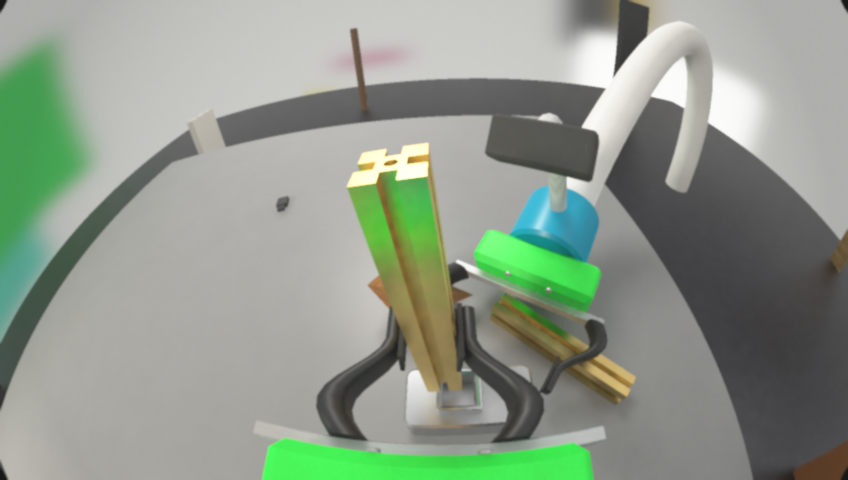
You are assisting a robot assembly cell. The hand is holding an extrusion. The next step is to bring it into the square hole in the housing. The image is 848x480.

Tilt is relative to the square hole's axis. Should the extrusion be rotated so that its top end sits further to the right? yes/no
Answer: yes
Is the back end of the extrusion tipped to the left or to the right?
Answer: left
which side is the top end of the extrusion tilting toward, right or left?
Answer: left
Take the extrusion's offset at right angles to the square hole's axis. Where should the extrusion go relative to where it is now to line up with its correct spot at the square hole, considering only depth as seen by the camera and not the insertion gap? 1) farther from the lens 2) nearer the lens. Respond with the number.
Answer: 2
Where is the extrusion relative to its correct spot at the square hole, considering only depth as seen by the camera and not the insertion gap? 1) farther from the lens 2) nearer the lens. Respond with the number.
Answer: 1
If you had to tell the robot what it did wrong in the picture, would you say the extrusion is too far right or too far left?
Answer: I'd say it's too far left.
